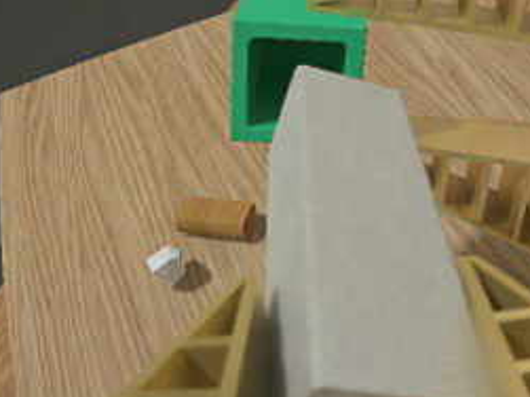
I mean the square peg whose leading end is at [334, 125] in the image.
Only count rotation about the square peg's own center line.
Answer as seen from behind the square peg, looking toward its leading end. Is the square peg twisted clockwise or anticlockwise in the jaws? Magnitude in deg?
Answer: Clockwise, 23 degrees
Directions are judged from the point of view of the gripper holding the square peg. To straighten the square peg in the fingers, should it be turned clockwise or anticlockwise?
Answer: Anticlockwise
